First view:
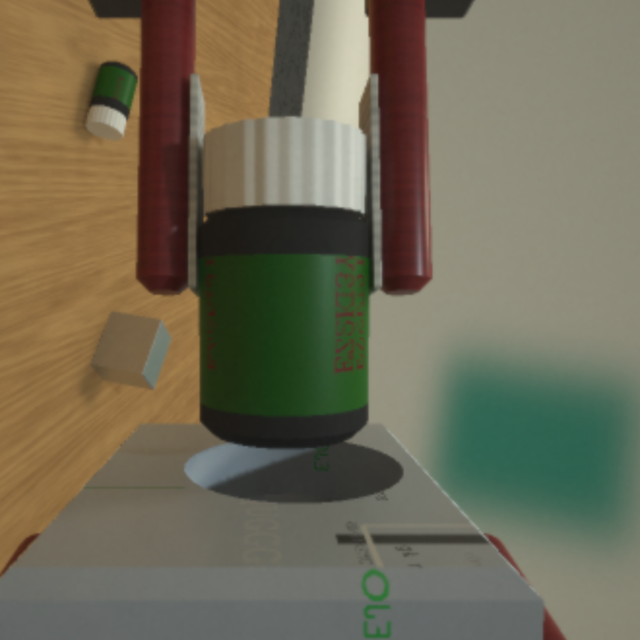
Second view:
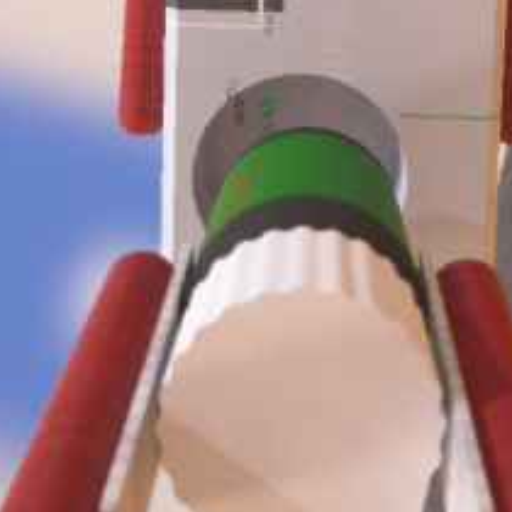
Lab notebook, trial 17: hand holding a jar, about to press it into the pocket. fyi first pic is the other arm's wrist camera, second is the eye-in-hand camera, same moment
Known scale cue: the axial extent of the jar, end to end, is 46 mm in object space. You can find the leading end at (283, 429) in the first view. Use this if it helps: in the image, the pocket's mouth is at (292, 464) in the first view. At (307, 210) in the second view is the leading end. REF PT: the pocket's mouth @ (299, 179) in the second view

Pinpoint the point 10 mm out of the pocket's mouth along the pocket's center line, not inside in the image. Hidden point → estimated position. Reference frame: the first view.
(293, 401)

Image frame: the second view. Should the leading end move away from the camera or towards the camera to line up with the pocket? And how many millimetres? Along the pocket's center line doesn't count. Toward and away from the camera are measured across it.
towards, 2.8 mm

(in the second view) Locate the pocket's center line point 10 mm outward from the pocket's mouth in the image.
(298, 205)

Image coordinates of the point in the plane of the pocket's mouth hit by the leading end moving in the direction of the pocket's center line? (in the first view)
(283, 459)

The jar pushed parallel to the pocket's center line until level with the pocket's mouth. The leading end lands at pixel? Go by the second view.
(308, 197)

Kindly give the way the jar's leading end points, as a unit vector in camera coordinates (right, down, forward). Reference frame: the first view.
[0.00, 1.00, 0.04]

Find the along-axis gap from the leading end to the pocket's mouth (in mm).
4.8 mm

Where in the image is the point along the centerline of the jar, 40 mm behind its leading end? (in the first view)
(283, 181)

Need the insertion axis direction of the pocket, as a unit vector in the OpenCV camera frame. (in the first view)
[0.00, 1.00, 0.04]

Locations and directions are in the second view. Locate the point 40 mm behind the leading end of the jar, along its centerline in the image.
(302, 380)

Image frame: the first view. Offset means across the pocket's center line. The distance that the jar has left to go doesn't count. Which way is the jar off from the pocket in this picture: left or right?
left
